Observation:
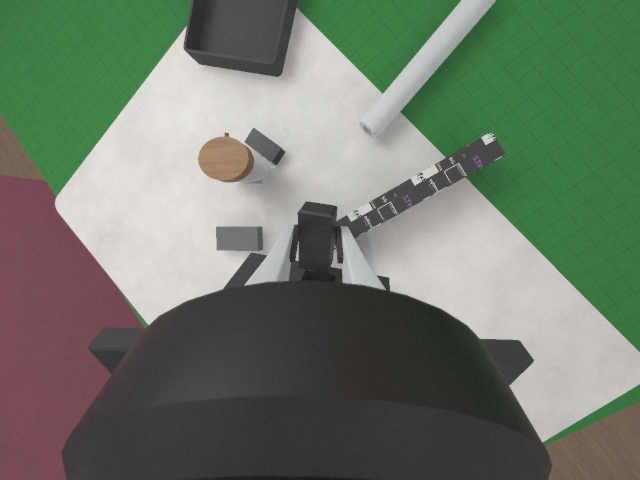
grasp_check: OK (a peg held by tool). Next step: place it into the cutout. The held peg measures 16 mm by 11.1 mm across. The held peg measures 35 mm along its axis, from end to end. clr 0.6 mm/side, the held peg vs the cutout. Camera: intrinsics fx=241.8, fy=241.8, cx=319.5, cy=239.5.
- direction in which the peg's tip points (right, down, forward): [-0.04, 0.82, 0.58]
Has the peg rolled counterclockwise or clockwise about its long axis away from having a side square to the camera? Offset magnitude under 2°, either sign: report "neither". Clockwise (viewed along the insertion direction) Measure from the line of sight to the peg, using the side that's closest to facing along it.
clockwise
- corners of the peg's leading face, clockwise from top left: [306, 257], [330, 262], [326, 273], [301, 268]
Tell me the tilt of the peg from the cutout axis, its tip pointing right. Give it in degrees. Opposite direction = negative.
0
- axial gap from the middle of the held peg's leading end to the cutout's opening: 7 mm
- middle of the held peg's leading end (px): [316, 265]
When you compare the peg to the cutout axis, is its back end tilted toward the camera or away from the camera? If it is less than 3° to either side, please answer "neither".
neither
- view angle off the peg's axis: 49°
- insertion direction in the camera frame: [-0.04, 0.82, 0.57]
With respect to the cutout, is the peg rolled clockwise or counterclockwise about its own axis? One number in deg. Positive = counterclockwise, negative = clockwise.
-2
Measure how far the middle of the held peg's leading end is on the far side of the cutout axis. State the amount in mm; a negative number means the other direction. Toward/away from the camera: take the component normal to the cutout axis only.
4
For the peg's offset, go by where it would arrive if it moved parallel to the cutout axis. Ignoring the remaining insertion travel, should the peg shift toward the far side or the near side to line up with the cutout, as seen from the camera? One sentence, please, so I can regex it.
It should shift toward the near side.
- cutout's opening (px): [318, 279]
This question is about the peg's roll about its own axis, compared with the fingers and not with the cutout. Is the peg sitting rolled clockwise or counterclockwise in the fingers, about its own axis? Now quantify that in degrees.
14° clockwise
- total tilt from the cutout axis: 1°
